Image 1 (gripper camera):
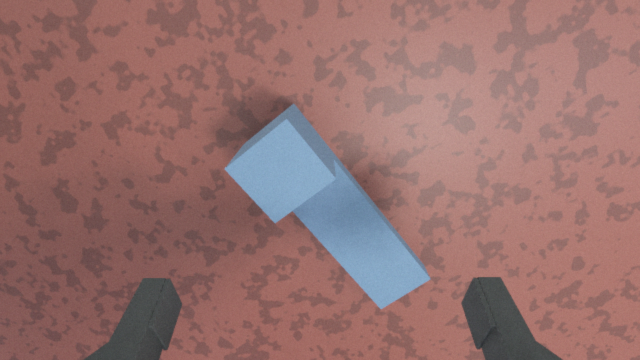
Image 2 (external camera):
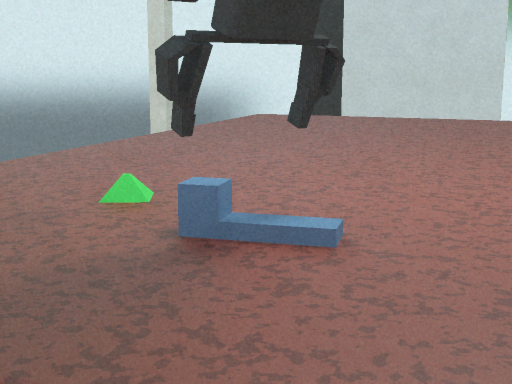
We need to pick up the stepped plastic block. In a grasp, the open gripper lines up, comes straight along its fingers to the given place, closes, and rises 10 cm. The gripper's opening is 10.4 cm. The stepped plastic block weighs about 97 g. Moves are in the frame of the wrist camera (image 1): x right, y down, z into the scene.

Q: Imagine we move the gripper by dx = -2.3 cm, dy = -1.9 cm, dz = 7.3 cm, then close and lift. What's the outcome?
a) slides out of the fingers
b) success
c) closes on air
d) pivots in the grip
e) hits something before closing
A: e
